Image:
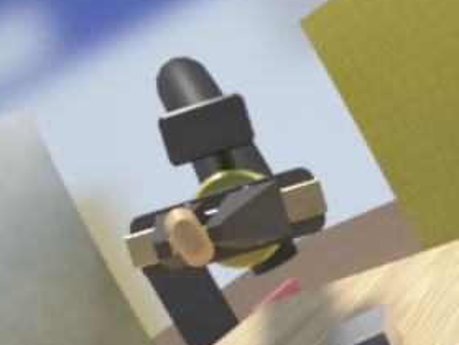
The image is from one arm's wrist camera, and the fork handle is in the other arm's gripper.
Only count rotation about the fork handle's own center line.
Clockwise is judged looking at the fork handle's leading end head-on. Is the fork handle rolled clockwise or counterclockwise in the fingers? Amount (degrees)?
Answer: counterclockwise, 15.6°

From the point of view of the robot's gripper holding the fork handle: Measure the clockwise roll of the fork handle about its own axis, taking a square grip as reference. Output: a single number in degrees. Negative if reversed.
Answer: 15.6

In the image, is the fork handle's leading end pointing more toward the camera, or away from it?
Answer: toward
